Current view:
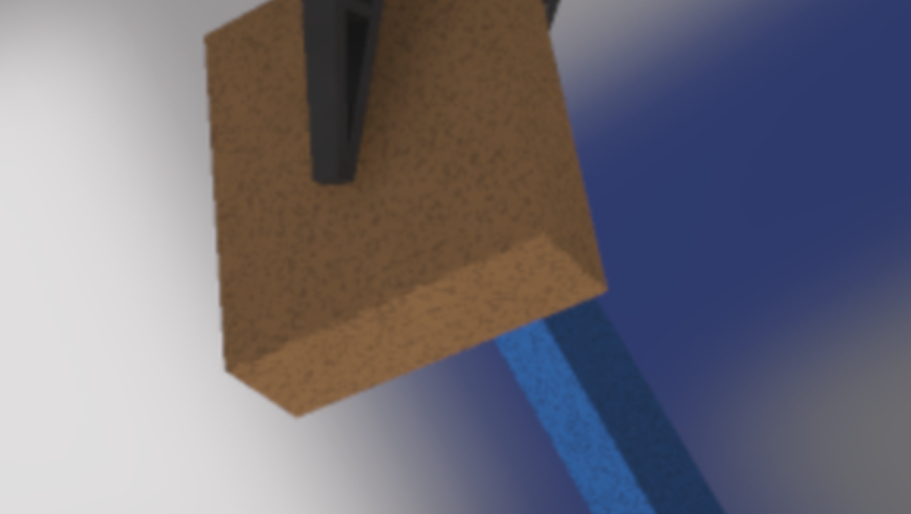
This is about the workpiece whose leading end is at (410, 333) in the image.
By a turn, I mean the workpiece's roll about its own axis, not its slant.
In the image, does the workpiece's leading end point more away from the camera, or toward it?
Toward
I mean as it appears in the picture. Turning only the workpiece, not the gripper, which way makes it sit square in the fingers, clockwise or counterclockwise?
Counterclockwise
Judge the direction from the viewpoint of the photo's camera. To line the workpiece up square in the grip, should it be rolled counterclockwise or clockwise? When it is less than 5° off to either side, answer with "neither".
Counterclockwise
